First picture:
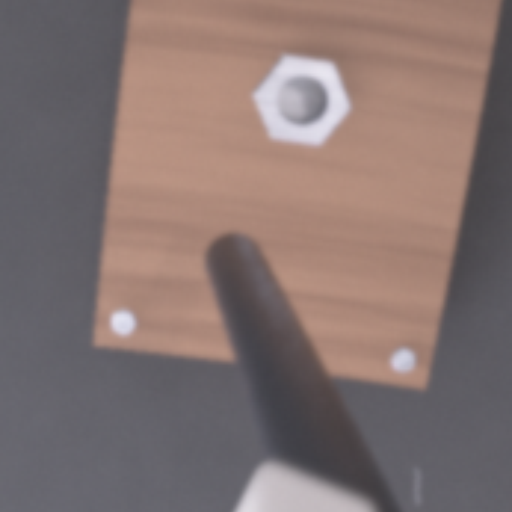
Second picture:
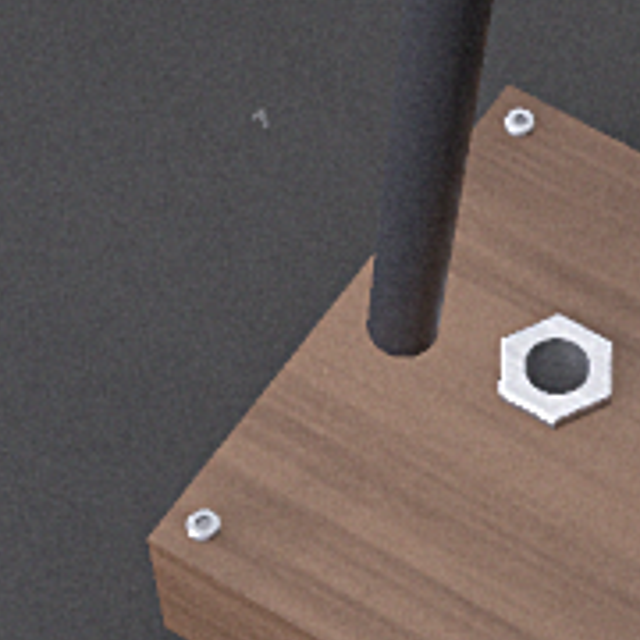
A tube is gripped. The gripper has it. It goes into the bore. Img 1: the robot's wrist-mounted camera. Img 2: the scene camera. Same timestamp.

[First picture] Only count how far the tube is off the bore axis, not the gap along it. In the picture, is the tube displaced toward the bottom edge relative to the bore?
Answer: Yes
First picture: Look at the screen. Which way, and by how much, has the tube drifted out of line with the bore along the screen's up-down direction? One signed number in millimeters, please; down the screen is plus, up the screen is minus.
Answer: +23.2 mm
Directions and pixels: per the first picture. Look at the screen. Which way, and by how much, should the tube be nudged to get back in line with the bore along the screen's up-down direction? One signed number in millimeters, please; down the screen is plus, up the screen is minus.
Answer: -23.2 mm
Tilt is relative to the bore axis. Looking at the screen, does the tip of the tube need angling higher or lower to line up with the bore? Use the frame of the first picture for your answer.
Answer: Lower
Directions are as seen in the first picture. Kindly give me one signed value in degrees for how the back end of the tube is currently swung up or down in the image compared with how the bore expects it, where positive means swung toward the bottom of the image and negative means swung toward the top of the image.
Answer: +2.7°
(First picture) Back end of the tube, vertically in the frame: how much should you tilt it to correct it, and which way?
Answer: 2.7°, up
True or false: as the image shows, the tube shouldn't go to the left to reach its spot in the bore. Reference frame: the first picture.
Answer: True
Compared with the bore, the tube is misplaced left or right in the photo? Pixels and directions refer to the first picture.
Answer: Left
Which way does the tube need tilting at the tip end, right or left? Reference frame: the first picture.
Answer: Right
